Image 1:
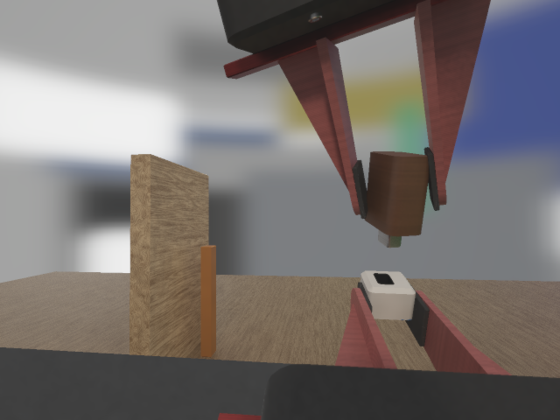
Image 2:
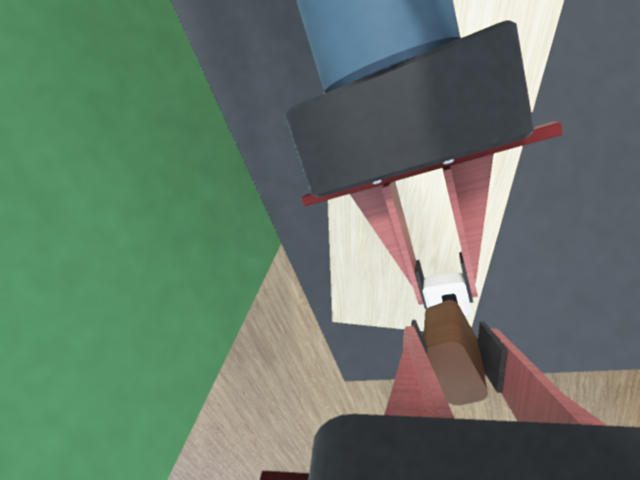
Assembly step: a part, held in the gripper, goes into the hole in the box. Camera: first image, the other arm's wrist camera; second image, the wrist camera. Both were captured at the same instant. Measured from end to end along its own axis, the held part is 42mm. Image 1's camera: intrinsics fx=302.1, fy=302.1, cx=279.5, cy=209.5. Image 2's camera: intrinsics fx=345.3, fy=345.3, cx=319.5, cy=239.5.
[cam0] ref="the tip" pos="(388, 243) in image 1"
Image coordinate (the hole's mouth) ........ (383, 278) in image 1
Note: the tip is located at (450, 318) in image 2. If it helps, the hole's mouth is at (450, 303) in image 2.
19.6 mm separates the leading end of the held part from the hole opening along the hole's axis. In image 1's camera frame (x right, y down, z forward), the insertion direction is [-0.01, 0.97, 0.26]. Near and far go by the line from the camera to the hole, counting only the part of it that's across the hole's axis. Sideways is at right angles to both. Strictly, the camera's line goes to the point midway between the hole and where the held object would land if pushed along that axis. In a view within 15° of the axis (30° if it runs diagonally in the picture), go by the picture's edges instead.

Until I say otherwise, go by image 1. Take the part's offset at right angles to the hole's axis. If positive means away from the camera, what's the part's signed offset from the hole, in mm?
-2.0 mm

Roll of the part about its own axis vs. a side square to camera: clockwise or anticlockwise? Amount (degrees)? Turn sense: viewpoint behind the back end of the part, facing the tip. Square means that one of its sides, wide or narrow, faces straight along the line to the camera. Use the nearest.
Anticlockwise, 31°

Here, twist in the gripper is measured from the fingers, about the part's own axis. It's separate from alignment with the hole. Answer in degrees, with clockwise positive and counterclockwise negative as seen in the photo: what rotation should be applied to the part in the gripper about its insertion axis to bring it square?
+31°

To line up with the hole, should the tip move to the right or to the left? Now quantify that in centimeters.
Left, 0.07 cm

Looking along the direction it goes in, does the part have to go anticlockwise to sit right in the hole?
No

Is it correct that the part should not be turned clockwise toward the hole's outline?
No
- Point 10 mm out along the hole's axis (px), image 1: (385, 260)
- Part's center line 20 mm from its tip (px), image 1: (393, 202)
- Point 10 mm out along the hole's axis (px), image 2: (451, 312)
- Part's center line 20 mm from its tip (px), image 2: (452, 341)
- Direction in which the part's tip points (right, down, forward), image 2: [0.31, -0.31, 0.90]
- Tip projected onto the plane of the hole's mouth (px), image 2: (449, 300)
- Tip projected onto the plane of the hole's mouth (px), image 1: (384, 280)
